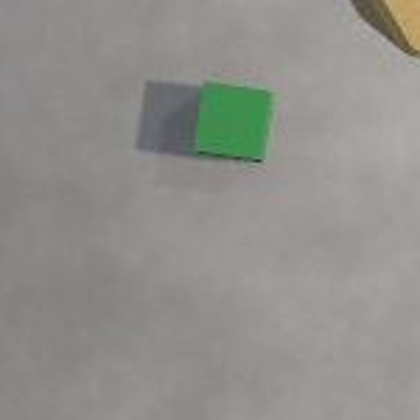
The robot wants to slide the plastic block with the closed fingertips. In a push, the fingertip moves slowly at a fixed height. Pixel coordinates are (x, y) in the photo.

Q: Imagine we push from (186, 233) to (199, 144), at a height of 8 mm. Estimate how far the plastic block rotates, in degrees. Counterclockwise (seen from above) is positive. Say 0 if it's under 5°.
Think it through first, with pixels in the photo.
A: In the photo, it goes mostly up.
The center of mass is at (234, 122).
The push's line passes left of the center of mass.
Pushing up, left of the center of mass, turns it clockwise.
Answer: -22
